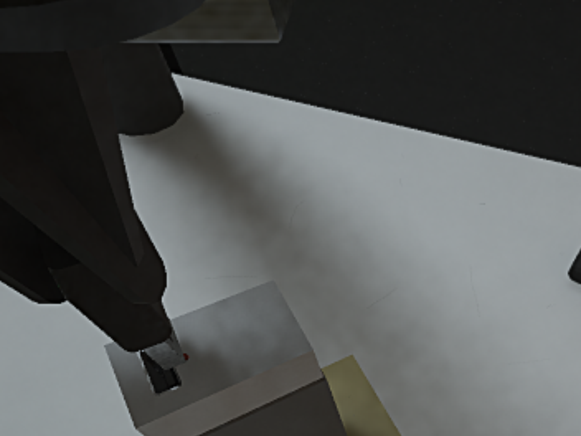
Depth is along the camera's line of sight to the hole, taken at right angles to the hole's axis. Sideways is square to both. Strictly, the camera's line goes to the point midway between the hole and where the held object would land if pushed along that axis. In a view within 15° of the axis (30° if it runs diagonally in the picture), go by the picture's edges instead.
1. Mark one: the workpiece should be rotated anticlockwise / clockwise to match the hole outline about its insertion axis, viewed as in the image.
anticlockwise

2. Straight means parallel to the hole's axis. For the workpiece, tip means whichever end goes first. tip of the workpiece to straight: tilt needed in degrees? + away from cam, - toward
-4.5°

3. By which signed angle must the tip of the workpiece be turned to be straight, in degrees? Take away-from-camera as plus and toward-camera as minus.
-4.5°

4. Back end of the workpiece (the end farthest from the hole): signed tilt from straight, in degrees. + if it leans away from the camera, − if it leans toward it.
-4.5°

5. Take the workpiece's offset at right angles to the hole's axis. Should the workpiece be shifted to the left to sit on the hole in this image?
Yes

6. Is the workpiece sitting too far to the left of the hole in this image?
No

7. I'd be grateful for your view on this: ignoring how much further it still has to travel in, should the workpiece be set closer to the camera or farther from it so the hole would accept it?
closer

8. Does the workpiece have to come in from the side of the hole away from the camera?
Yes

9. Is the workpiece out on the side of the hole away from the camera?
Yes

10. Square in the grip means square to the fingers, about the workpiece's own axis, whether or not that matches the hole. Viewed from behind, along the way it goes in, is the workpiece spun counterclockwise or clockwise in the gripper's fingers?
counterclockwise
